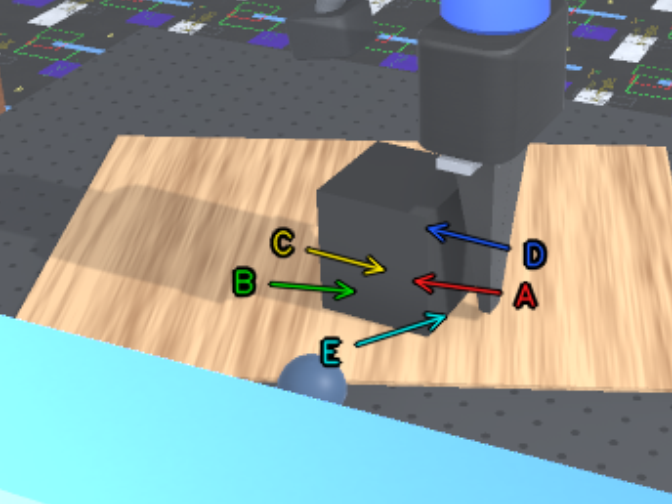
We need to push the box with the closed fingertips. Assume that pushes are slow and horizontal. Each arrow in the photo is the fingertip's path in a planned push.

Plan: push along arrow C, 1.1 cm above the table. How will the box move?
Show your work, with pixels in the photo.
The push goes from (308, 249) to (382, 269).
In the photo, it goes mostly right.
The center of mass is at (402, 236). Projected to the push's height, it's at (402, 276).
The push's line passes through the center of mass.
Pushing right, through the center of mass, slides it with almost no turn.
Answer: It slides along with almost no turn.
